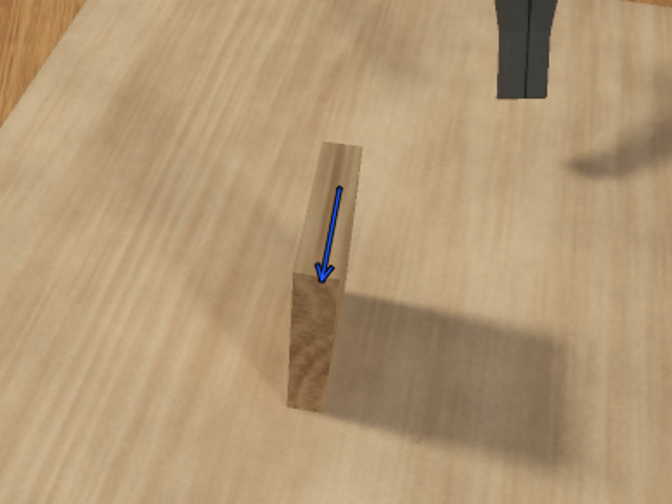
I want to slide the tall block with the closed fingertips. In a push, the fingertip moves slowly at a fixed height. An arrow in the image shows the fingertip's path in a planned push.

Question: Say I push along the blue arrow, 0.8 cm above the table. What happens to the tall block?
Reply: It slides along with almost no turn.
